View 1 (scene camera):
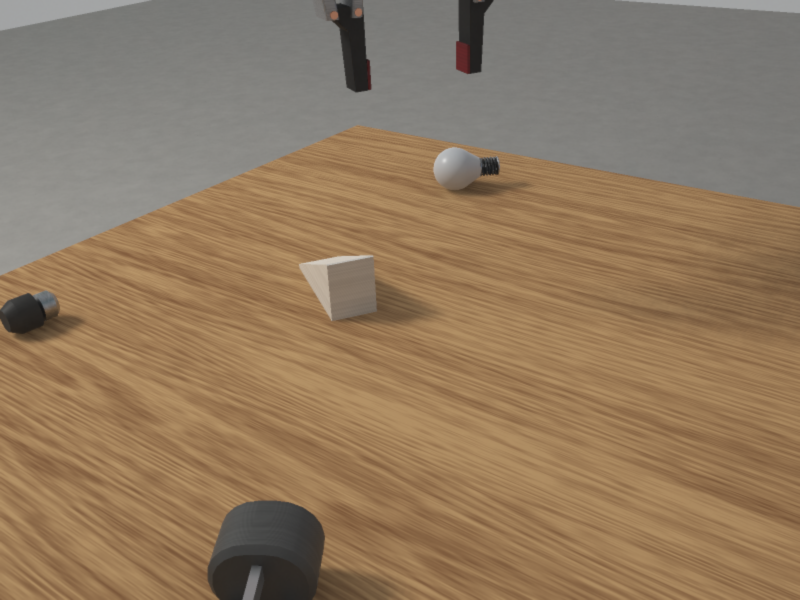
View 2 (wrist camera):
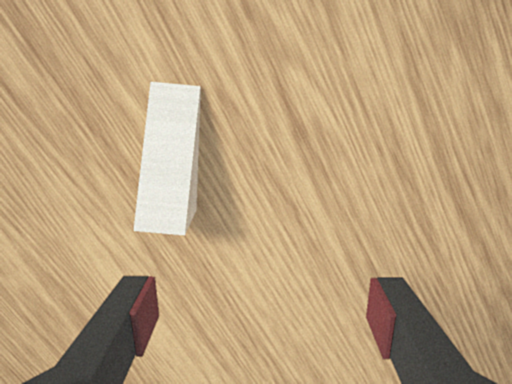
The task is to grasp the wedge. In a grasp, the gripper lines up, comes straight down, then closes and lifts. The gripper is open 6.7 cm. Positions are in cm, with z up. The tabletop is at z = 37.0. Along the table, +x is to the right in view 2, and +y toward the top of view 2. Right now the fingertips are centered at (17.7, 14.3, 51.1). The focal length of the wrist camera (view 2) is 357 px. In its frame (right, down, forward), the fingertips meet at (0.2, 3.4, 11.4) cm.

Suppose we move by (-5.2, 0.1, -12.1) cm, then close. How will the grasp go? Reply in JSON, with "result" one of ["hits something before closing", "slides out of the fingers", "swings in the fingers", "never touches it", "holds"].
{"result": "holds"}

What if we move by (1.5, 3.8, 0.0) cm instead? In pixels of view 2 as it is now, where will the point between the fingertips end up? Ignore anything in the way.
(315, 185)

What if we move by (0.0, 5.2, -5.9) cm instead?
(263, 109)

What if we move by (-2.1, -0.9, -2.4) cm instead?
(208, 279)

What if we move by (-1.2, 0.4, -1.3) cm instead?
(228, 264)

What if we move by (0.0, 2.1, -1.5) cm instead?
(262, 217)

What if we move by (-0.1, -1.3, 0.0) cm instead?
(258, 329)

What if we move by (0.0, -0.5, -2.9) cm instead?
(262, 263)
